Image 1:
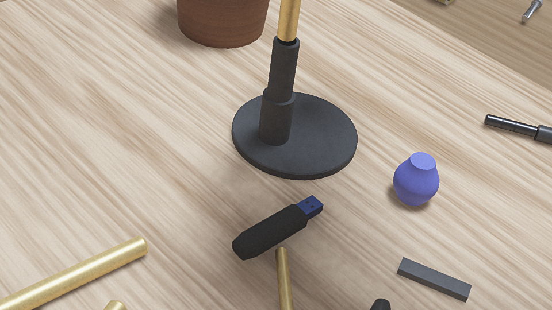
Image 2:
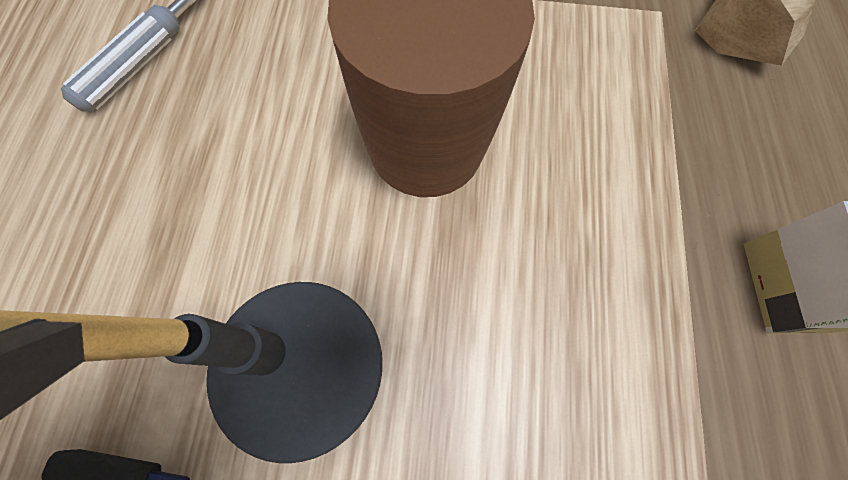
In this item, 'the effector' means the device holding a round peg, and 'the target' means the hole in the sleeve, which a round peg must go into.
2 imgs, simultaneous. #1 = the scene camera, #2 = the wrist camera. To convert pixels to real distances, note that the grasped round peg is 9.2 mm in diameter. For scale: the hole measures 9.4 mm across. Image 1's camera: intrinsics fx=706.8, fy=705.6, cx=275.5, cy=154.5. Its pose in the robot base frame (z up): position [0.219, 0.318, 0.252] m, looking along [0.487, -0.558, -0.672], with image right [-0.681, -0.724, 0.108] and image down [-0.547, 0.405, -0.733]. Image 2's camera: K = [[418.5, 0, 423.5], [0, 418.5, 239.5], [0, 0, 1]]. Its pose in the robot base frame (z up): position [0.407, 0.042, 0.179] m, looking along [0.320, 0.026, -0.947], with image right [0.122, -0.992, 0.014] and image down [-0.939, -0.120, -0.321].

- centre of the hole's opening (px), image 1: [286, 40]
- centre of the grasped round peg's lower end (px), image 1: [286, 36]
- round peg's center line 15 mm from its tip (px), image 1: [289, 12]
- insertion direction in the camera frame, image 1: [-0.11, 0.73, 0.67]
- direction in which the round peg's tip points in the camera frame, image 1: [-0.08, 0.59, 0.80]
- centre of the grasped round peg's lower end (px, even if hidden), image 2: [175, 337]
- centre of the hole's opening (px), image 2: [184, 338]
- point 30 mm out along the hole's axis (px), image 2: [102, 322]
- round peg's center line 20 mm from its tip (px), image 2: [107, 337]
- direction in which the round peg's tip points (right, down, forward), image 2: [0.15, 0.22, 0.96]
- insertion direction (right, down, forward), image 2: [-0.01, 0.32, 0.95]
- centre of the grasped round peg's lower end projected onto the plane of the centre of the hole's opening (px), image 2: [180, 338]
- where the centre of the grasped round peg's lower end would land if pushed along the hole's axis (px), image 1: [285, 41]
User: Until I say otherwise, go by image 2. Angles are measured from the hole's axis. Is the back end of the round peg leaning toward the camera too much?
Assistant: No
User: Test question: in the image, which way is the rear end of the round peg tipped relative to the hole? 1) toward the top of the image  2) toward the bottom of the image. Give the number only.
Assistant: 2
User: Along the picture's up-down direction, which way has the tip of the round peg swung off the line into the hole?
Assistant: Upward
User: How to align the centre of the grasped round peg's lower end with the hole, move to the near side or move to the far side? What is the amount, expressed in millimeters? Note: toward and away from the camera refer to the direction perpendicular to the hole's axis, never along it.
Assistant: near side, 0.9 mm
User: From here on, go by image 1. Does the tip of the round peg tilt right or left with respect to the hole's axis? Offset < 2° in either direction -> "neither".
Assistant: neither
